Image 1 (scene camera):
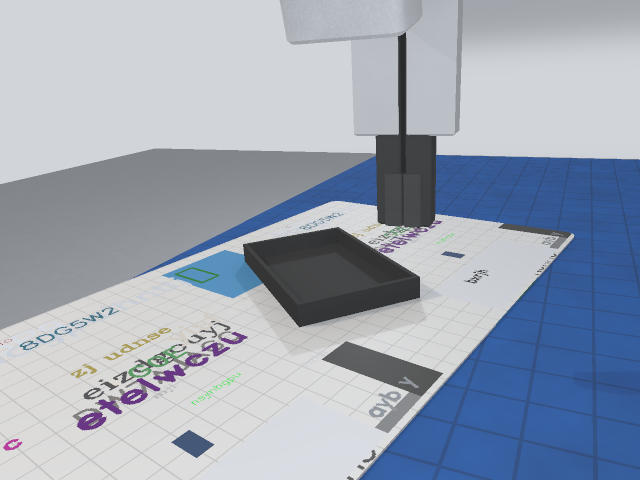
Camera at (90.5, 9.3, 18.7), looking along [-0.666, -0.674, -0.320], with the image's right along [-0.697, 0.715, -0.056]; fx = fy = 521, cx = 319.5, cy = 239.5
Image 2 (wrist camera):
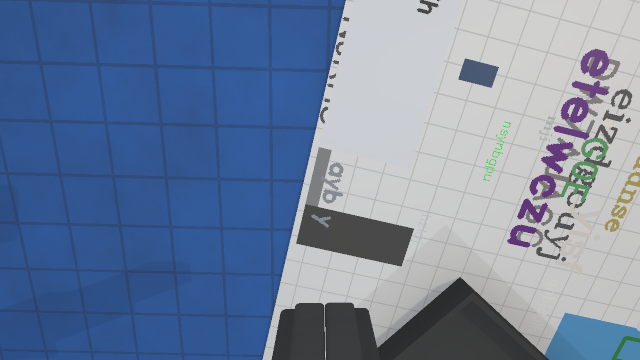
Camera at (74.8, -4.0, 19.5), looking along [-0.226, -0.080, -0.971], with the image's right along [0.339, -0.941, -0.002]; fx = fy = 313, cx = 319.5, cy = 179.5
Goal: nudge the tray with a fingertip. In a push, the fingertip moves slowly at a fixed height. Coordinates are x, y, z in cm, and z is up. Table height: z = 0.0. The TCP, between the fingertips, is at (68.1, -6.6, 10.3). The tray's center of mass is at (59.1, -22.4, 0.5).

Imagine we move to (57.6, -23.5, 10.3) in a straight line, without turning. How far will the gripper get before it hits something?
All the way
